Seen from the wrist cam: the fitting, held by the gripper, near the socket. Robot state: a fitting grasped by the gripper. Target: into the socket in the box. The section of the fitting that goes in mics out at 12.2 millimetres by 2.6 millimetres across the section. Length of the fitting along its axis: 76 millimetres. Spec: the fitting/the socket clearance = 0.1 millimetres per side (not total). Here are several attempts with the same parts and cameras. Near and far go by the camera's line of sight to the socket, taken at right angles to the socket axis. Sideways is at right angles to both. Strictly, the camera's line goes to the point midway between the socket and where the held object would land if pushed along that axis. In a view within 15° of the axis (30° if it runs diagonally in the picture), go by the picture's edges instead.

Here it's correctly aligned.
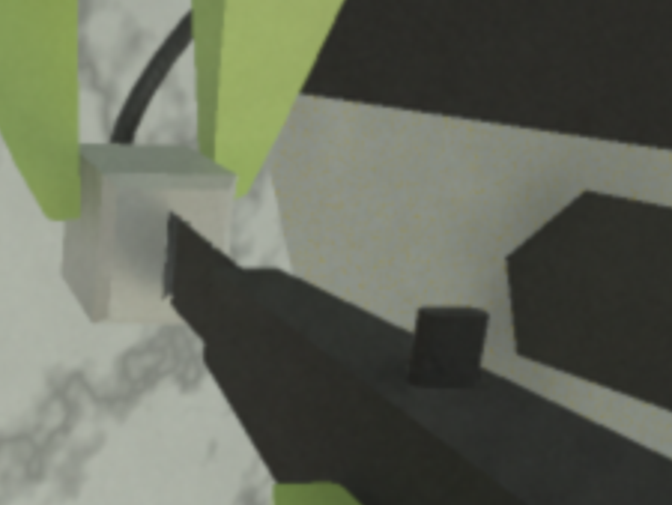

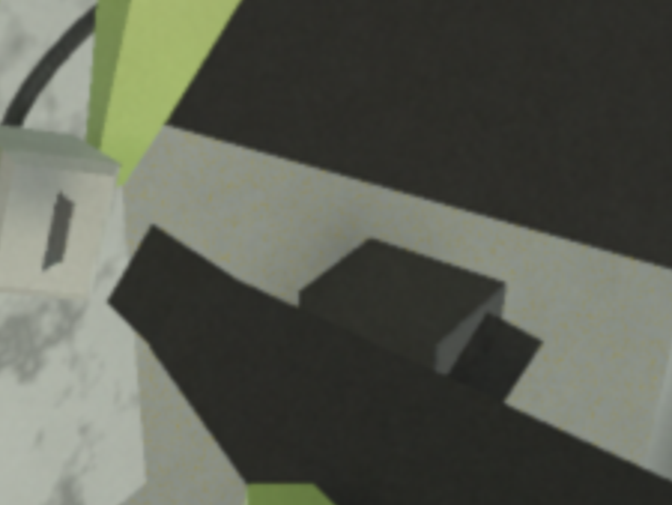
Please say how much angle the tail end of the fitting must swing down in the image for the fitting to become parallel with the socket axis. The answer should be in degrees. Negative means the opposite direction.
2
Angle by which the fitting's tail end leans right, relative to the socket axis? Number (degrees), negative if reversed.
-1
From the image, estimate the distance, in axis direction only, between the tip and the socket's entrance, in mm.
12.7 mm

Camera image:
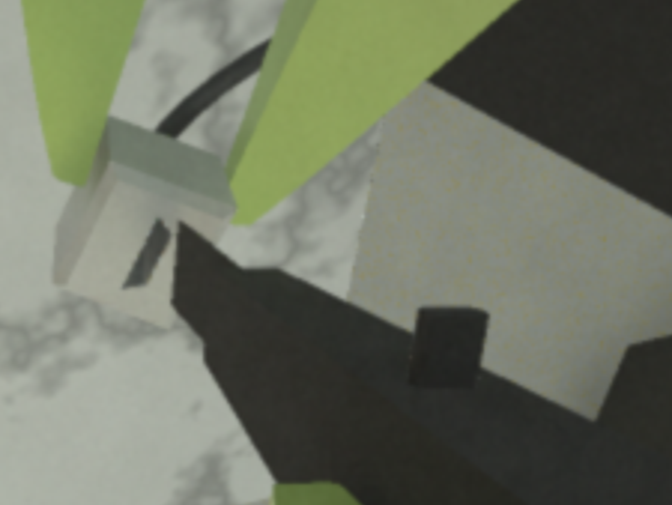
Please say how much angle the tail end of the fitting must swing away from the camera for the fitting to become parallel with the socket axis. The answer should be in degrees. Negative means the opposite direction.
6
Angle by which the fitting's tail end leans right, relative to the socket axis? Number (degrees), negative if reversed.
16
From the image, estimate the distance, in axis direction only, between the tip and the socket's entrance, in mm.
5.6 mm

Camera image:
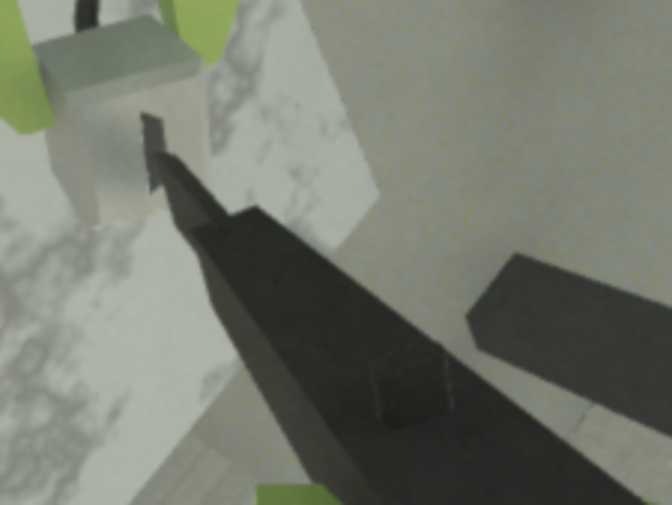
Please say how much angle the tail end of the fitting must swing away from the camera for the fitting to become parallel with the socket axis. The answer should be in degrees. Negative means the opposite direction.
0
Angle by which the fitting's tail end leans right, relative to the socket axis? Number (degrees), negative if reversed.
0
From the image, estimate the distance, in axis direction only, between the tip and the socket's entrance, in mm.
5.2 mm

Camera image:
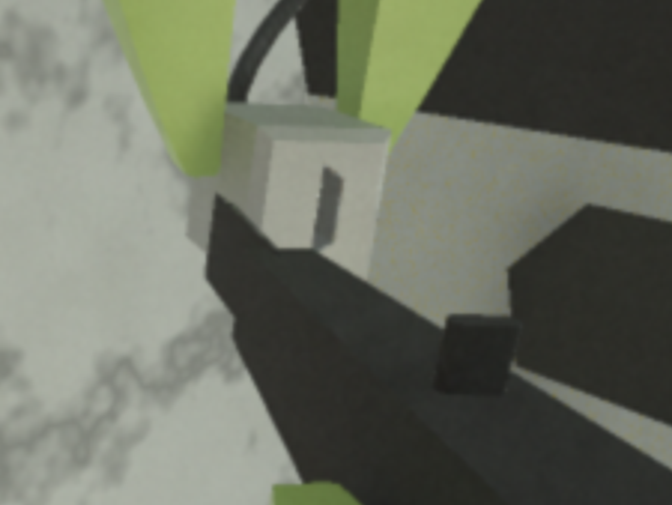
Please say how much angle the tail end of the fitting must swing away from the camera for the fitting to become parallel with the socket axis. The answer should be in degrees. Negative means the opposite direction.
0
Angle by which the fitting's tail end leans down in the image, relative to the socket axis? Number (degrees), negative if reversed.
6
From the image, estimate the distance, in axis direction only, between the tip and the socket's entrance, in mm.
2.0 mm

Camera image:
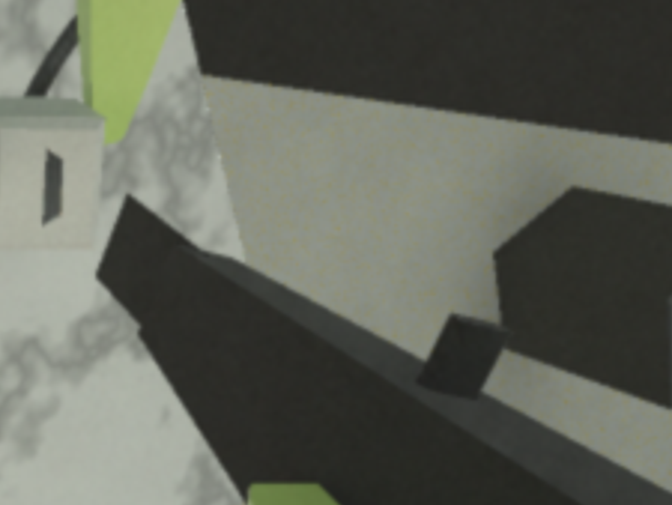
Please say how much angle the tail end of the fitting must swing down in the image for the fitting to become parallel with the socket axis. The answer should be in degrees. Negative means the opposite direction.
-5
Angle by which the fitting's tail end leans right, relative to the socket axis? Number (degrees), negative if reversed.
8
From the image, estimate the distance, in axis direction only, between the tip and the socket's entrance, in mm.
22.8 mm

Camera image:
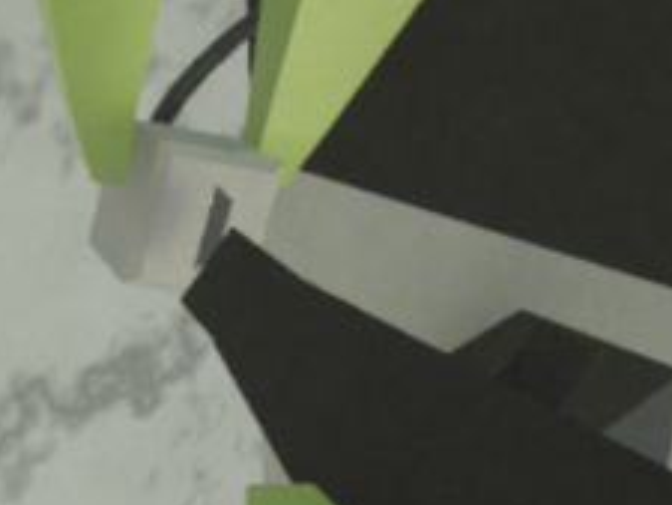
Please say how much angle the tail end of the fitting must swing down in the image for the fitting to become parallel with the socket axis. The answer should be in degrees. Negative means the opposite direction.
0
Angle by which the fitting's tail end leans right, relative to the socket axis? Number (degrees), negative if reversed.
-2
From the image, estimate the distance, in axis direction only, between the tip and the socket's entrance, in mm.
7.4 mm

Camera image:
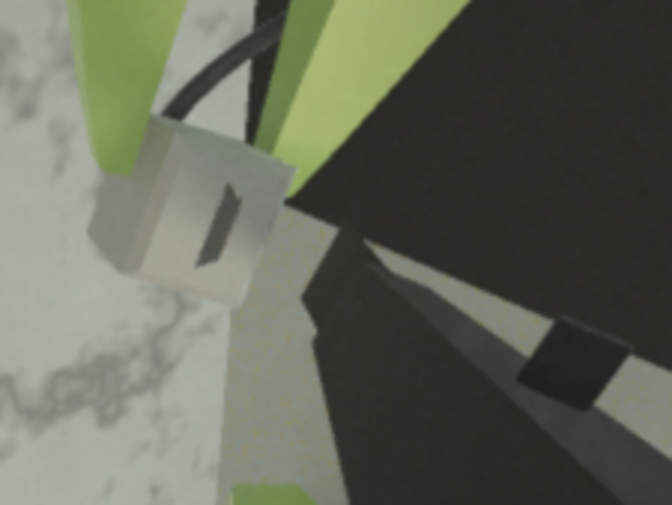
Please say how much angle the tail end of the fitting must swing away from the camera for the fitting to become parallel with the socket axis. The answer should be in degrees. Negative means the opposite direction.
13
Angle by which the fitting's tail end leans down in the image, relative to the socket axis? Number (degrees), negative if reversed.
10
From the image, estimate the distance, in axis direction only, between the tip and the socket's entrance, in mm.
7.0 mm
